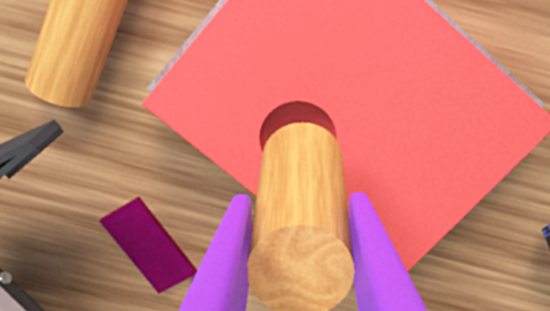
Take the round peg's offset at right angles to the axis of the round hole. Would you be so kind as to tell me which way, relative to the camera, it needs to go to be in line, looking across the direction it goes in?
Away from the camera

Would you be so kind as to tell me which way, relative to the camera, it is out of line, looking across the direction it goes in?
Toward the camera

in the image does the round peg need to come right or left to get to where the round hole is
left

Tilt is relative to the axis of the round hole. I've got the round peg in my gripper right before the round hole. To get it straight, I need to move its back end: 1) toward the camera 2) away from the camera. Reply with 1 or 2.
1

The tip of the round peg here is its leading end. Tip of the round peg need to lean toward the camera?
No
